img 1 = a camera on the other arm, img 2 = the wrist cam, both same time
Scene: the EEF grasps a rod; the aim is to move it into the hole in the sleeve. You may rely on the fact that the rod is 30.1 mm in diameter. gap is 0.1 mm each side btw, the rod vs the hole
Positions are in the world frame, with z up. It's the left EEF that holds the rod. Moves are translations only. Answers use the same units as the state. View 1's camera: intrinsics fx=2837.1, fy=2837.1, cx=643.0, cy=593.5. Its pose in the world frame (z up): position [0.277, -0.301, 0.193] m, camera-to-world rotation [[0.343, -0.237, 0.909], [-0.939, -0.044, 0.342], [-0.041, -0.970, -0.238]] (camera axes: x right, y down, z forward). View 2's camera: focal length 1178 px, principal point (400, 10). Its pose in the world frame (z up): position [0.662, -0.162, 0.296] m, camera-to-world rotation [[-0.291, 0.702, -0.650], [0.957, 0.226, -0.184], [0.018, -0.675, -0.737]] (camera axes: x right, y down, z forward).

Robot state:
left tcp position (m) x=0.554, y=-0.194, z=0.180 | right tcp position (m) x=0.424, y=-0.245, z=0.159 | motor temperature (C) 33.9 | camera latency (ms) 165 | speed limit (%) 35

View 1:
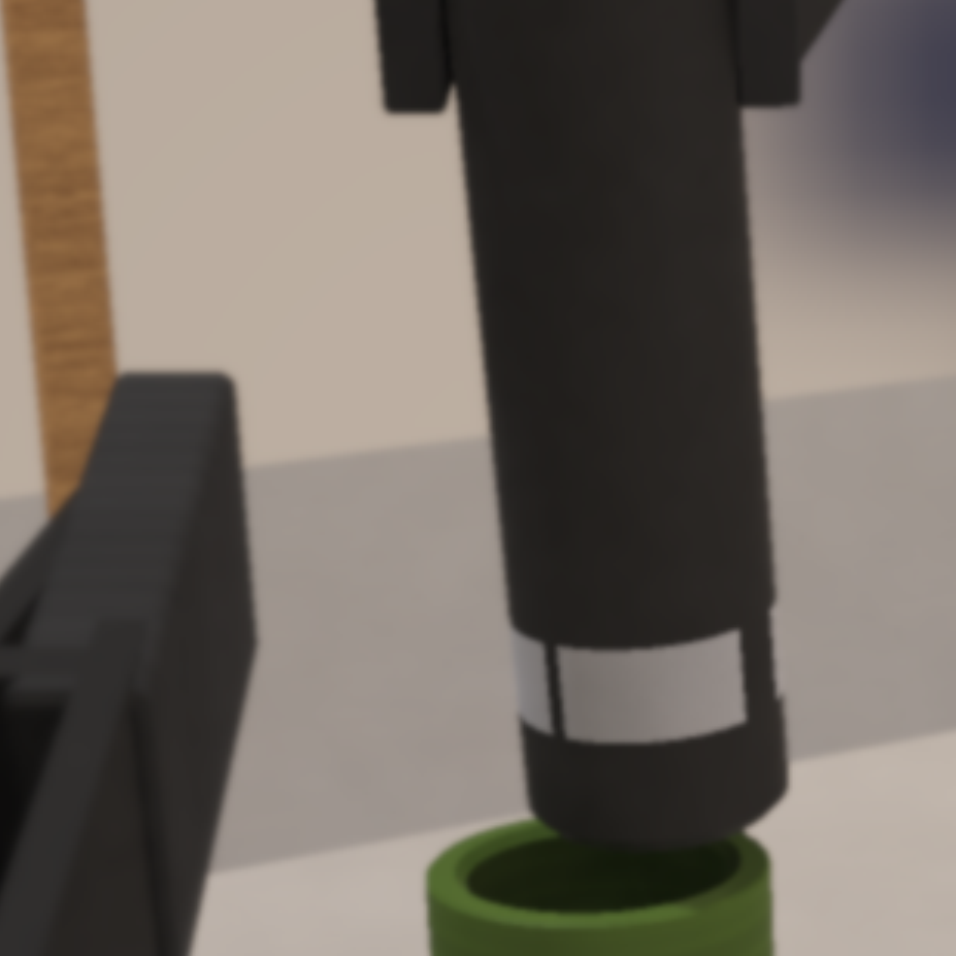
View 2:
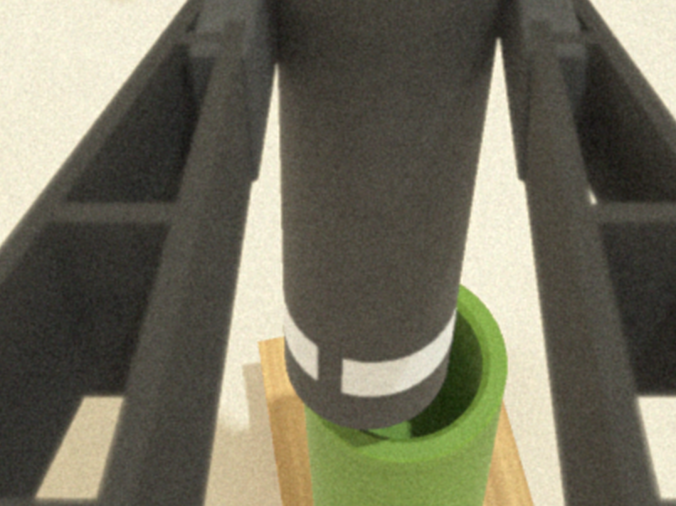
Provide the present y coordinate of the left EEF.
-0.194
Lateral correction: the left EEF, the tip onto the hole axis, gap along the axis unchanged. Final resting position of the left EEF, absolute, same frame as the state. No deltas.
x=0.549, y=-0.188, z=0.180
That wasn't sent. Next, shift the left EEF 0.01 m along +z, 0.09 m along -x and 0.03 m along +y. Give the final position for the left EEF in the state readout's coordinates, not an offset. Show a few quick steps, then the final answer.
Now at x=0.554, y=-0.194, z=0.180
Move by x=-0.090, y=0.030, z=0.010
x: 0.554 - 0.090 = 0.464
y: -0.194 + 0.030 = -0.164
z: 0.180 + 0.010 = 0.190
Final answer: x=0.464, y=-0.164, z=0.190
